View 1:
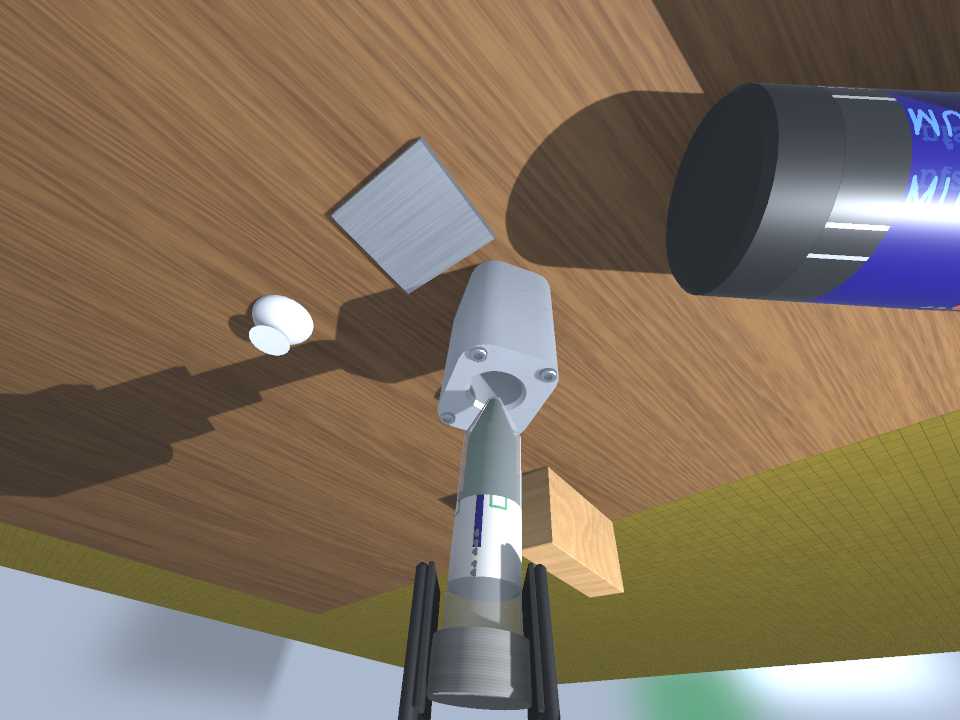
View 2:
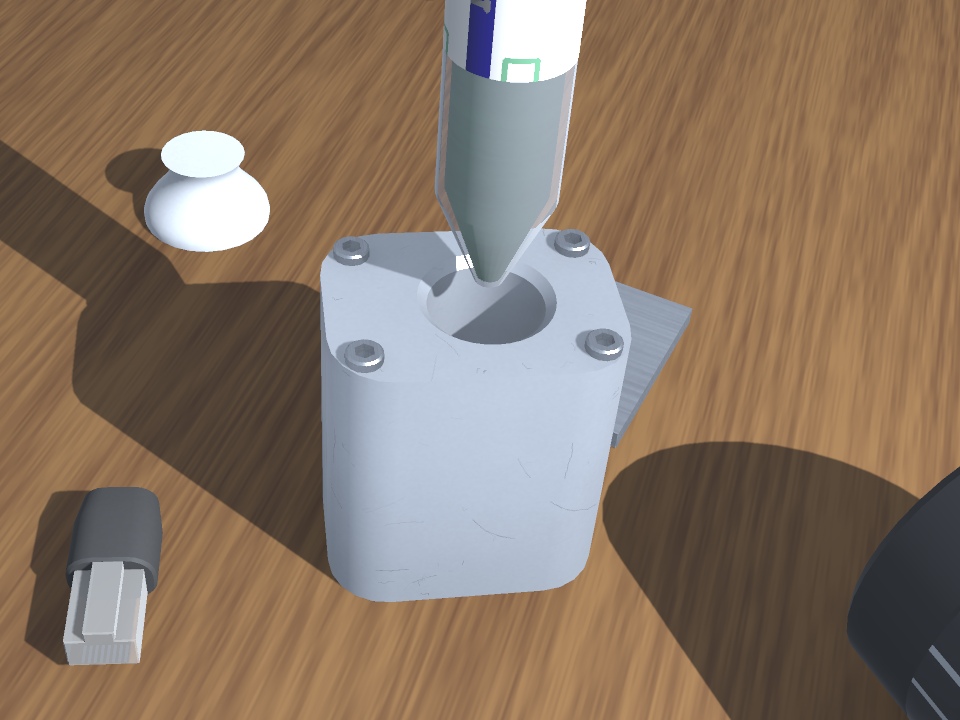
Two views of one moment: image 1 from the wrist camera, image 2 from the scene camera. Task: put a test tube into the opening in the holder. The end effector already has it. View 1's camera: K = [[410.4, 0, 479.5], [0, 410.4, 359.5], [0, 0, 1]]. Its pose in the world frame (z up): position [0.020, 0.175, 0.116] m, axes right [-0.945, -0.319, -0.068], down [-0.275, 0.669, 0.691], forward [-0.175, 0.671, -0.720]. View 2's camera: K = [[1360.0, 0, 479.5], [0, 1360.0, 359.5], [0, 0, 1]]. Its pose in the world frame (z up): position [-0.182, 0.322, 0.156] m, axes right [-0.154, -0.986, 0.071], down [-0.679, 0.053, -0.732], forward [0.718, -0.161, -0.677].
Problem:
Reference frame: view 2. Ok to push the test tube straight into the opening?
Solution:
Yes. It's lined up and straight, so slide it straight in.
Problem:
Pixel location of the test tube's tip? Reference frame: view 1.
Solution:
(494, 400)
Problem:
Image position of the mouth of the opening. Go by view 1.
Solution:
(495, 392)
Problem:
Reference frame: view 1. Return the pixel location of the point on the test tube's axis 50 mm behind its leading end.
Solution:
(487, 537)
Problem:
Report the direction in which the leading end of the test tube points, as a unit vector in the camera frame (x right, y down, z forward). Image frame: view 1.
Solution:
[0.07, -0.69, 0.72]
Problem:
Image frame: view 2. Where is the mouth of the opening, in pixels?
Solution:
(487, 297)
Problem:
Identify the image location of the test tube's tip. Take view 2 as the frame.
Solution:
(488, 278)
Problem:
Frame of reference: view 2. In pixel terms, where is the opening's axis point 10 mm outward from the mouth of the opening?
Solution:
(491, 249)
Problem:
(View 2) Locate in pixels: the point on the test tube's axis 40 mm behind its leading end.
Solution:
(509, 60)
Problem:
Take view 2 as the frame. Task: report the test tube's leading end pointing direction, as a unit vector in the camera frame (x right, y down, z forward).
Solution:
[-0.07, 0.73, 0.68]
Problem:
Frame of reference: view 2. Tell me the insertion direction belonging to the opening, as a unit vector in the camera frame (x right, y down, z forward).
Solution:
[-0.07, 0.73, 0.68]
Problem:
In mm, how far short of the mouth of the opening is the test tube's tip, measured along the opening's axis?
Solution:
4 mm
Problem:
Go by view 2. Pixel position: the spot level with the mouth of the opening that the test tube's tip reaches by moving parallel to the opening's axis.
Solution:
(486, 296)
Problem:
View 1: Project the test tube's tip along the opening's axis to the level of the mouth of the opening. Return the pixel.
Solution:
(495, 392)
